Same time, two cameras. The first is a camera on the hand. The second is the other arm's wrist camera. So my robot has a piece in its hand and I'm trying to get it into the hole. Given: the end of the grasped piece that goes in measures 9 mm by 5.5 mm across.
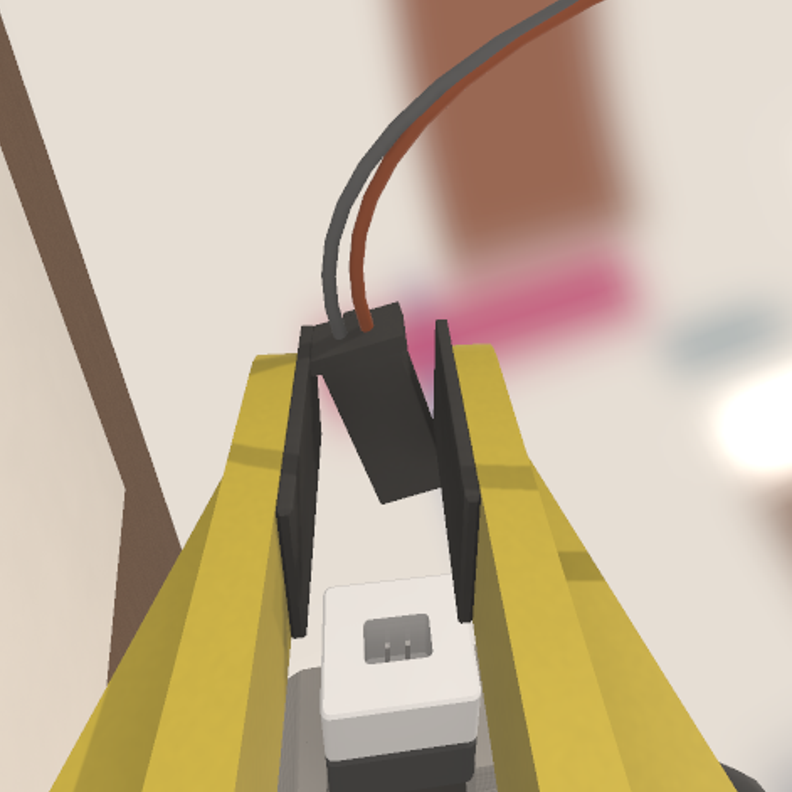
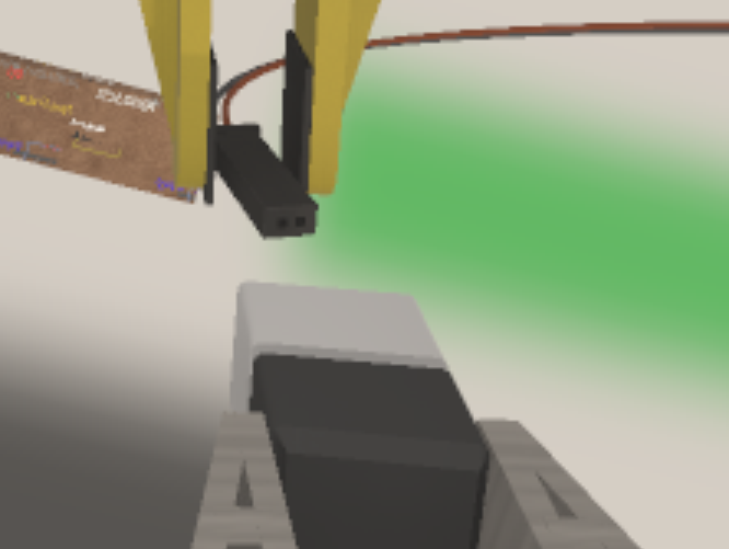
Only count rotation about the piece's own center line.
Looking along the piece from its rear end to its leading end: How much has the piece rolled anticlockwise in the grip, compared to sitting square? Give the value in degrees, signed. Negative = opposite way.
1.9
